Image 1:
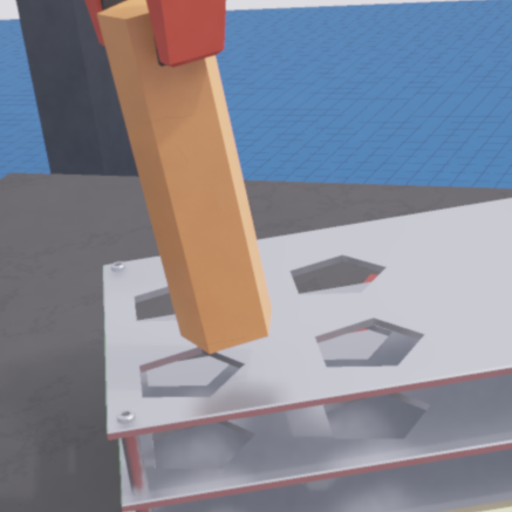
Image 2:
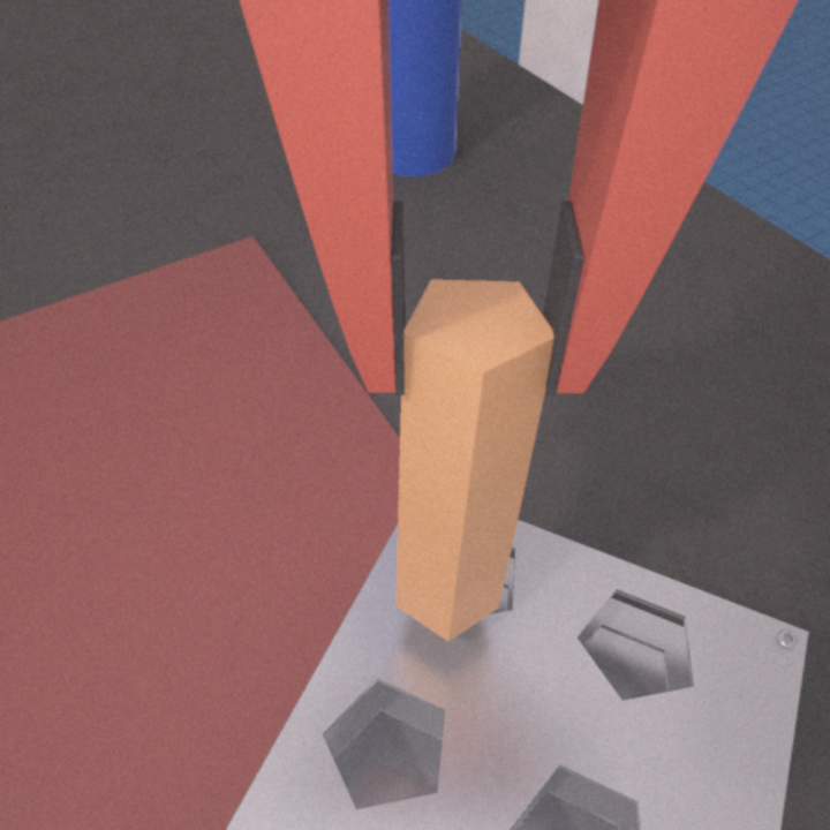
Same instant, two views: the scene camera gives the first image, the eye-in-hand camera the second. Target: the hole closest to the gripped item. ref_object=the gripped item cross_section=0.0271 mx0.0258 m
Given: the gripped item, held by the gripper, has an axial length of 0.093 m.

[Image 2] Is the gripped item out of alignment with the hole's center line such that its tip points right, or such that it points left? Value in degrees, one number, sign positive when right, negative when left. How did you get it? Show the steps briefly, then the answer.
Tip at [446, 592]
50 mm back along its center line: [460, 472]
If it were straight, that would be at [453, 485]
The difference has a component of 6.0 px right
At about 4.59 px/mm, that's 6.0 / 4.59 = 1.3 mm
Its rear end leans asin(1.3 / 50) = 1° that way, so its tip points left
Answer: -1
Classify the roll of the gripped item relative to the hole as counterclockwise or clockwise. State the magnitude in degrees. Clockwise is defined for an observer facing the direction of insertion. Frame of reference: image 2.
25° counterclockwise
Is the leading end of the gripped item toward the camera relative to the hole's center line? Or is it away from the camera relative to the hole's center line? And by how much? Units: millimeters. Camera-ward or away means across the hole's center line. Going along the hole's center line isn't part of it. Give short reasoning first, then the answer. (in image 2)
Image 2: tip at [446, 592], hole at [467, 573]
Image 1: tip at [229, 328], hole at [187, 373]
Let g be the gap along the axis, d the offset away from image 2's camera, and s the offset to the right in image 2
s ≈ -5.2 mm
In image 2 it looks -5.6 mm out along the axis: 0.47 g + 0.88 d + 0.02 s = -5.6
In image 1 it looks 10.4 mm out along the axis: 0.89 g - 0.15 d + 0.44 s = 10.4
Solving: g = 12.1 mm, d = -12.7 mm
Answer: 12.7 mm toward
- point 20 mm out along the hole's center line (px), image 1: [176, 310]
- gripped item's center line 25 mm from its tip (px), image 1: [210, 247]
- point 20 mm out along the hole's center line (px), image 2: [471, 537]
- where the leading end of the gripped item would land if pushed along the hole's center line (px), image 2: [445, 612]
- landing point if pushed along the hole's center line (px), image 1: [235, 366]
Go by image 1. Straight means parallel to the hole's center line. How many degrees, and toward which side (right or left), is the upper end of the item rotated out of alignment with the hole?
5° to the left
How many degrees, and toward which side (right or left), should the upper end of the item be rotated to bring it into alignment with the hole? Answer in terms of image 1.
5° to the right
